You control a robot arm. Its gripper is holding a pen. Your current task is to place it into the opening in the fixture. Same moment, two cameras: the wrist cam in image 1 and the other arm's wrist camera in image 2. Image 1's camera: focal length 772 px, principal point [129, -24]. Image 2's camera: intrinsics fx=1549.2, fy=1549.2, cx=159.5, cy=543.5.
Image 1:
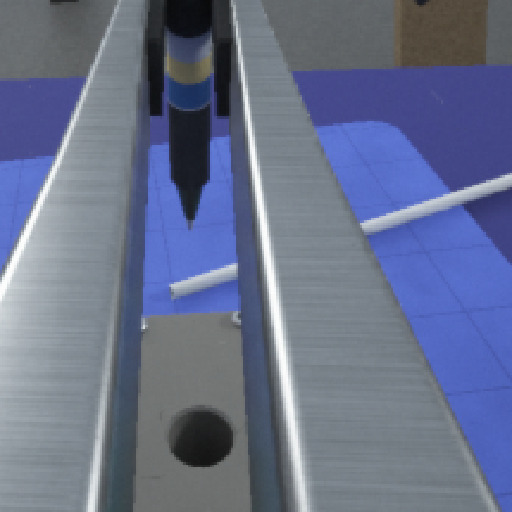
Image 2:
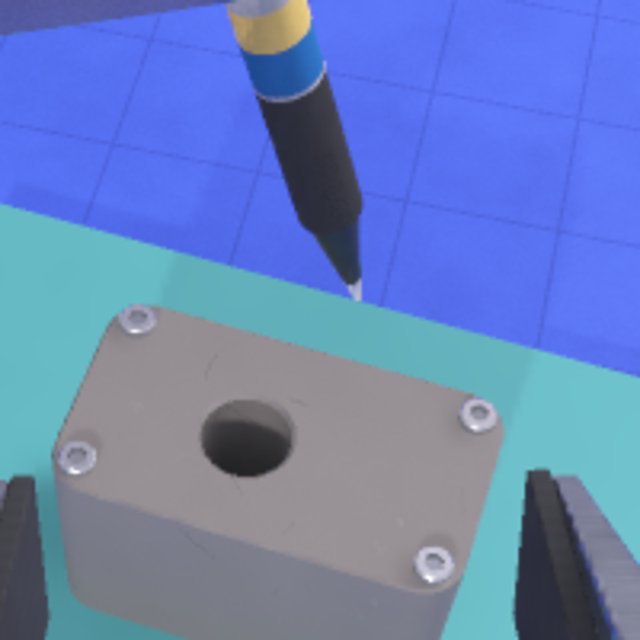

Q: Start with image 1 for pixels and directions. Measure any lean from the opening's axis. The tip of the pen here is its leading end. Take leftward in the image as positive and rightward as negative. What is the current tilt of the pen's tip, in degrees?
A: 3°
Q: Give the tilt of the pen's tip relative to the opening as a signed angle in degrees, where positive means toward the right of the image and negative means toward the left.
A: -3°
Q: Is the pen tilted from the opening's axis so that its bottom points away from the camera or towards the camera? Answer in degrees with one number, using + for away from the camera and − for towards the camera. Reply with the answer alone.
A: +17
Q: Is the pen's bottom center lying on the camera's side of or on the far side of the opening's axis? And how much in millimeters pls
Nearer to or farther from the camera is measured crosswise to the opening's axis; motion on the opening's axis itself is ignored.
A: 16.0 mm to the far side
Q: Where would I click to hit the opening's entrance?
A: [200, 435]
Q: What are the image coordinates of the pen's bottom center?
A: [190, 229]
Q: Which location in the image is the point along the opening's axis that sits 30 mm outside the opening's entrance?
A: [192, 338]
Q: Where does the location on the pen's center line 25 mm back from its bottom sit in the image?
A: [189, 160]
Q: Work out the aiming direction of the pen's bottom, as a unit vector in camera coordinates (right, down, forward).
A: [0.05, 0.83, 0.56]
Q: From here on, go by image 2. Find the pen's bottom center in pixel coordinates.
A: [358, 298]
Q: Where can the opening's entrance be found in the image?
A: [246, 435]
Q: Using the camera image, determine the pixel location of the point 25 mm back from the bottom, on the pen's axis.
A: [322, 184]
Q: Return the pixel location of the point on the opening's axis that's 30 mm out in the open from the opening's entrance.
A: [254, 336]
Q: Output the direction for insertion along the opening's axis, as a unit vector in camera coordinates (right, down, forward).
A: [0.01, 0.47, 0.88]
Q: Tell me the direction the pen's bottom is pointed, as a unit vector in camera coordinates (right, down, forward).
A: [0.30, 0.49, 0.82]
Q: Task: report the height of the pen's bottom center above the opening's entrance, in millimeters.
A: 49.1
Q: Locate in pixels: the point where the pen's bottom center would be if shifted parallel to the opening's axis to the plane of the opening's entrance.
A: [329, 468]
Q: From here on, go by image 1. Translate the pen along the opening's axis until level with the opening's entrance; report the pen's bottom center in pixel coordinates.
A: [203, 384]
